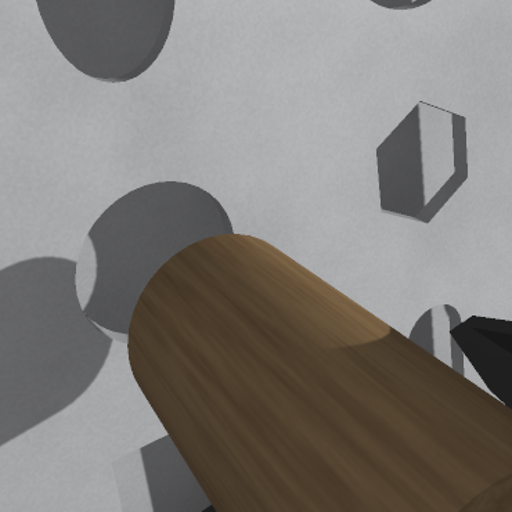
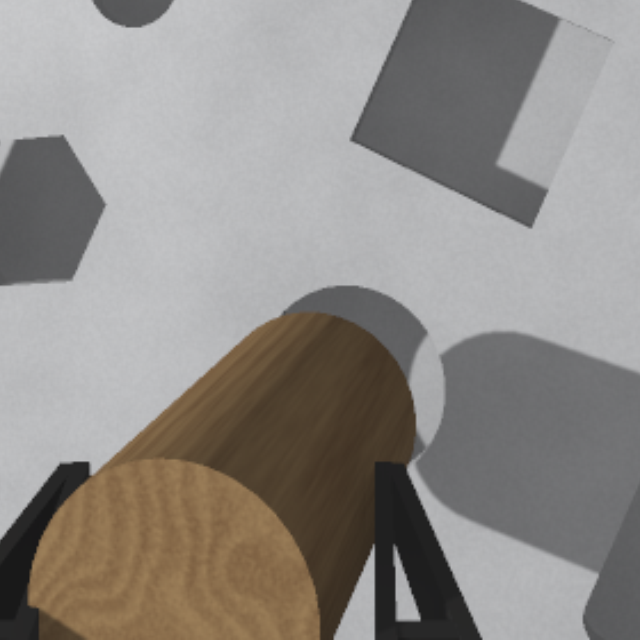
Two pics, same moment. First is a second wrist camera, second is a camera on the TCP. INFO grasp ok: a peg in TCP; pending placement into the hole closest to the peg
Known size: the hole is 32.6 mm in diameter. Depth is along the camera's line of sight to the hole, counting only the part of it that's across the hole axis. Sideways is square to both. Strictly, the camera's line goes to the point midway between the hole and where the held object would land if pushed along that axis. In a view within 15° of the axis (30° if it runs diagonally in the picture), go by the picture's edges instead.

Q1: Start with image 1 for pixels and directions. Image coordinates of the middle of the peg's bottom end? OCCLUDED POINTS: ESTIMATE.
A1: (219, 326)
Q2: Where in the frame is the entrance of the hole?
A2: (159, 264)
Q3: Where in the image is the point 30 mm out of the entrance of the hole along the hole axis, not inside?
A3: (237, 344)
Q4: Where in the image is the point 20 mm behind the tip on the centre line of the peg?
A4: (284, 393)
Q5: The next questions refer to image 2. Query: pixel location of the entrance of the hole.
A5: (349, 384)
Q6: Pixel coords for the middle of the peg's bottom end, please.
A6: (313, 417)
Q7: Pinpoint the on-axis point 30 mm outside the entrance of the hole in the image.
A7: (301, 439)
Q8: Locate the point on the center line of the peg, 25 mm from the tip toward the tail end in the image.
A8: (264, 485)
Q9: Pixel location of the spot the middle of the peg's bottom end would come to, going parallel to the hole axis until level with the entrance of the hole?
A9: (348, 378)
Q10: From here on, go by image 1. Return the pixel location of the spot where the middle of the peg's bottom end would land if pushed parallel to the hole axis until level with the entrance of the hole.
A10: (162, 267)
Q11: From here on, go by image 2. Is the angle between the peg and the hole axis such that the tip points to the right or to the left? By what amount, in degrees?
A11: 0°
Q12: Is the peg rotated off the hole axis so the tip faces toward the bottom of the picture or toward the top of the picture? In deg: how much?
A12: 3° up
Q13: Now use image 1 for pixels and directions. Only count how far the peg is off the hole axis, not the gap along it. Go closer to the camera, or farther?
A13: Closer.
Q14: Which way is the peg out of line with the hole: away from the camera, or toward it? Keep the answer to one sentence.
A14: It is out of line away from the camera.
